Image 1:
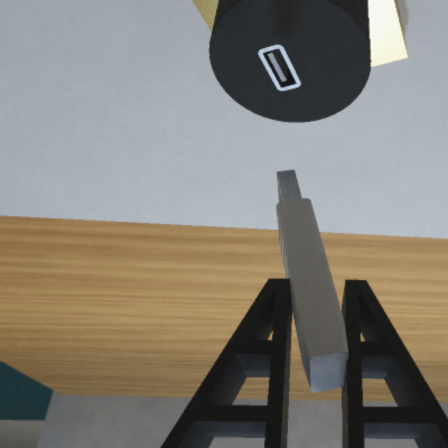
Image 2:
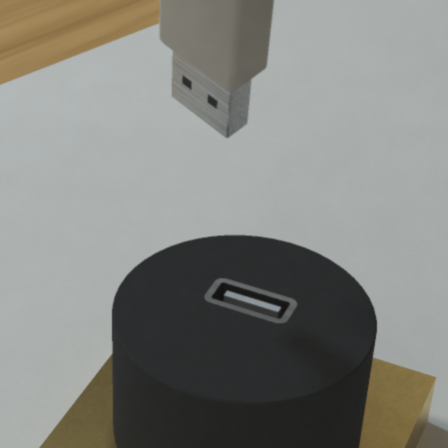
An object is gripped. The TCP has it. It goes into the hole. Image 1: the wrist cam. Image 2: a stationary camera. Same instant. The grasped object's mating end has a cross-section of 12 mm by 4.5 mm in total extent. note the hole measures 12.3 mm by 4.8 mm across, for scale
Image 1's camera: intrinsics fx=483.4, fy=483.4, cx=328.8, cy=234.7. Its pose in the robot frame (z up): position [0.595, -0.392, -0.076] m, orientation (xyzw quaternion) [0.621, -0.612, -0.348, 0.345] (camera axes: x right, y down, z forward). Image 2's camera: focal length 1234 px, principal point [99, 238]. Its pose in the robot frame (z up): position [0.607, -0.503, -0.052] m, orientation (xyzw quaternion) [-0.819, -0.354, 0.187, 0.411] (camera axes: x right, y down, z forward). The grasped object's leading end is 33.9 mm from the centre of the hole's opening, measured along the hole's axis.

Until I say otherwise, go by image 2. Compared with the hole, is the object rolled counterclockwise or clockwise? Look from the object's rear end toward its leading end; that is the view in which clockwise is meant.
Clockwise
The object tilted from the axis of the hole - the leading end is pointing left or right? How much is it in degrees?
Left, 1°
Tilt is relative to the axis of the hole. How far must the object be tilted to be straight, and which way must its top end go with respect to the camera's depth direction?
17 degrees, top end away from the camera
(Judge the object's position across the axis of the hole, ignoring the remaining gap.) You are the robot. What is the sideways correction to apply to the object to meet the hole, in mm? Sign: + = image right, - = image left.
+8.2 mm
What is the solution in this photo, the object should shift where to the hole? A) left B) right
B
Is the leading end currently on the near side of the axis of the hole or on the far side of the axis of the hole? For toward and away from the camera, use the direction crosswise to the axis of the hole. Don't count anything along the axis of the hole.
Far side
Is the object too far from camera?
Yes
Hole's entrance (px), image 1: [280, 68]
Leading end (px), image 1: [286, 189]
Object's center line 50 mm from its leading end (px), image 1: [328, 372]
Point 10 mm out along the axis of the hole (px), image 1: [277, 95]
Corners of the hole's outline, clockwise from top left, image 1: [262, 52], [279, 47], [297, 83], [281, 88]
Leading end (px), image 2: [209, 110]
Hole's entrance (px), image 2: [250, 300]
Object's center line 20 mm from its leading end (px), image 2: [214, 12]
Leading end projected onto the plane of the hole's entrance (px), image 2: [201, 286]
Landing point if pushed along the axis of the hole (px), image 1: [293, 92]
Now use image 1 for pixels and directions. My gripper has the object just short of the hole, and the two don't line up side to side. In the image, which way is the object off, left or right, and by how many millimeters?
Right, 4.2 mm
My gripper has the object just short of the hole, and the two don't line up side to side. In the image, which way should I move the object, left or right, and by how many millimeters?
Left, 4.2 mm
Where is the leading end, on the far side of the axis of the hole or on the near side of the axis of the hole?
Far side
